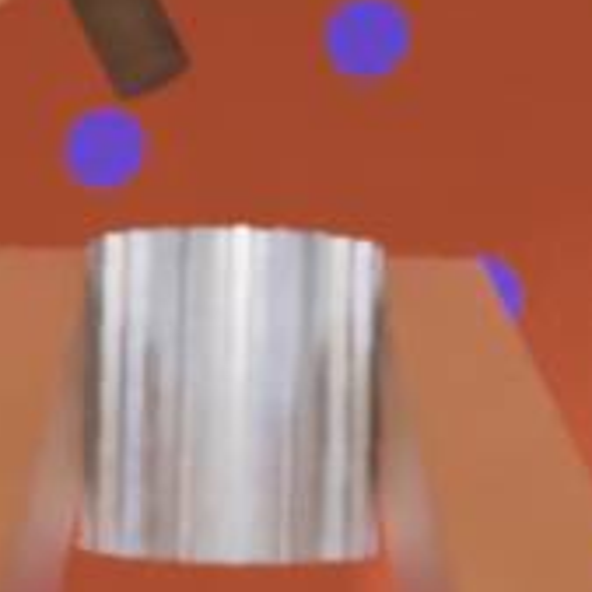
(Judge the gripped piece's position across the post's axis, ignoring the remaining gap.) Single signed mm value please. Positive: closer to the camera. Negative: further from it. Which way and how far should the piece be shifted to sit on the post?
2

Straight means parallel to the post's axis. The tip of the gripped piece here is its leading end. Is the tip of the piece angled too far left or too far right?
Too far right

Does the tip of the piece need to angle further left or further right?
Further left

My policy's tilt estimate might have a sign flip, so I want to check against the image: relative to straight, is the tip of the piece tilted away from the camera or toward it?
The tip is tilted away from the camera.
